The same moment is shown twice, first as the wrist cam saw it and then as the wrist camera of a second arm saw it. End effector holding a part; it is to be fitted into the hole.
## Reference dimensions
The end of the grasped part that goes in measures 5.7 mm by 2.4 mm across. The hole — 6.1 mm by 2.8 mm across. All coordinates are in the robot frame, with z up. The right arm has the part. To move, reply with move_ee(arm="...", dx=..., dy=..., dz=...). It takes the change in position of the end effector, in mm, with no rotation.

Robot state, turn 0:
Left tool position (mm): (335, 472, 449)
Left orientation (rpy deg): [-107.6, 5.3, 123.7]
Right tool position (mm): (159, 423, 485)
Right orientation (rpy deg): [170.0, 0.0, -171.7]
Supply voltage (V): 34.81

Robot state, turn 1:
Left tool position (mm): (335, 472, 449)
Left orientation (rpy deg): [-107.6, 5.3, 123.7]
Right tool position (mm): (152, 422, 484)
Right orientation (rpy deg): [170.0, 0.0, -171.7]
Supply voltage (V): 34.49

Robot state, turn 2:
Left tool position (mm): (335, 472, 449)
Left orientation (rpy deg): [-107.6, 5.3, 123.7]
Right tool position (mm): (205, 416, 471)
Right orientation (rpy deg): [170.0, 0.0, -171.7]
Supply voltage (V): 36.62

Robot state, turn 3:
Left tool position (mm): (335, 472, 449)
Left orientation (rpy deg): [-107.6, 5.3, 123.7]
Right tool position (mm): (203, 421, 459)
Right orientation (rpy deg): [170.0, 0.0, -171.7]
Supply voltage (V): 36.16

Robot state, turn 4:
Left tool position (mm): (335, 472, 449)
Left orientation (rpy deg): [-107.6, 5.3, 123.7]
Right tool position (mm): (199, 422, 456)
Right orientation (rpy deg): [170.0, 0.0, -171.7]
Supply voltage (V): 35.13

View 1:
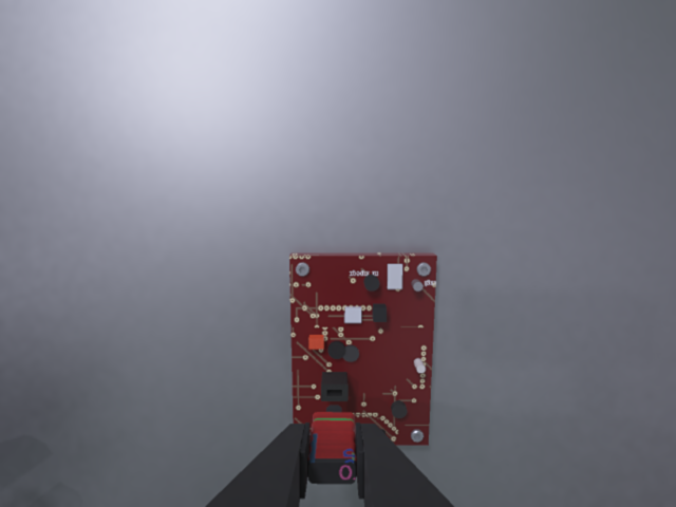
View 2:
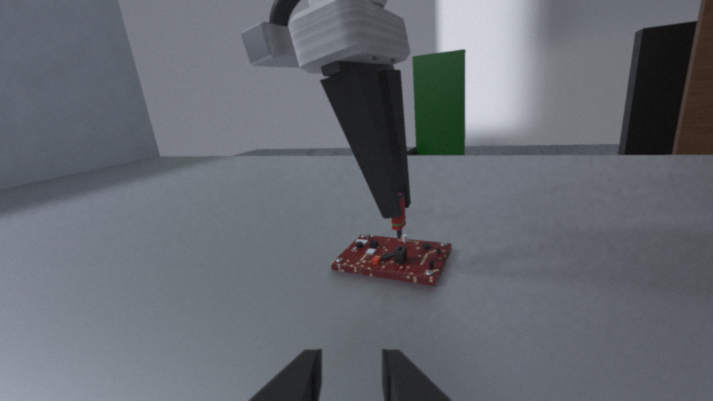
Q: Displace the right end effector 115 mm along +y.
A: move_ee(arm="right", dx=0, dy=115, dz=0)
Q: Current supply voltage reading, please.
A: 35.13 V
